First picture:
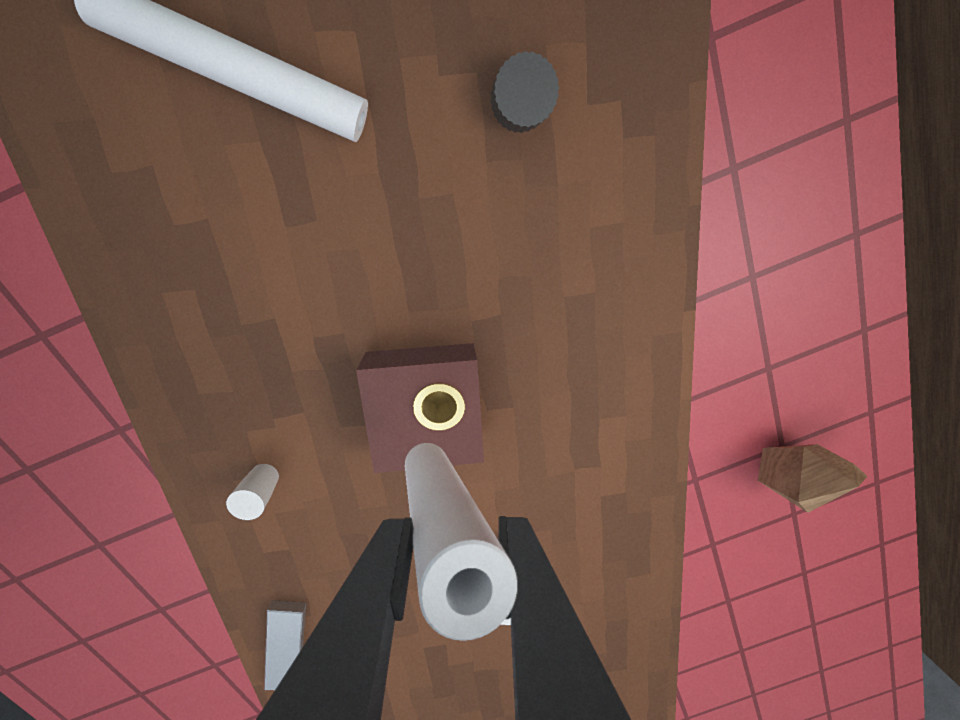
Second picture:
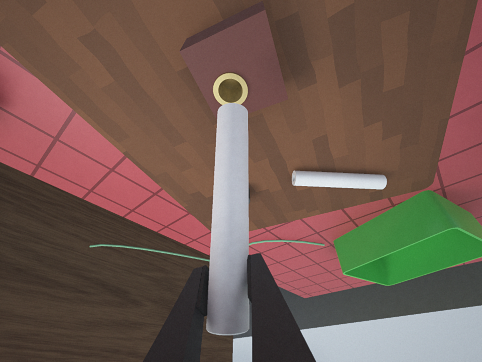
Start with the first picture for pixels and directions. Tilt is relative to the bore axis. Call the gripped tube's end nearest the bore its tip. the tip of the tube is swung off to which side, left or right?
left
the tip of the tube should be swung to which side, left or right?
right
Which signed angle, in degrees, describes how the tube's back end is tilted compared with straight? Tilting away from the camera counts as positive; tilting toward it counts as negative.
-21°
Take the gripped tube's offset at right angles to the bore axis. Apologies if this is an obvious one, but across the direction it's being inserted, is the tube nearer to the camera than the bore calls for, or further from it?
further
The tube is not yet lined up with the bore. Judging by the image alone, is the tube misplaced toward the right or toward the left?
Toward the left
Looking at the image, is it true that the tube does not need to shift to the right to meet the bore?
No
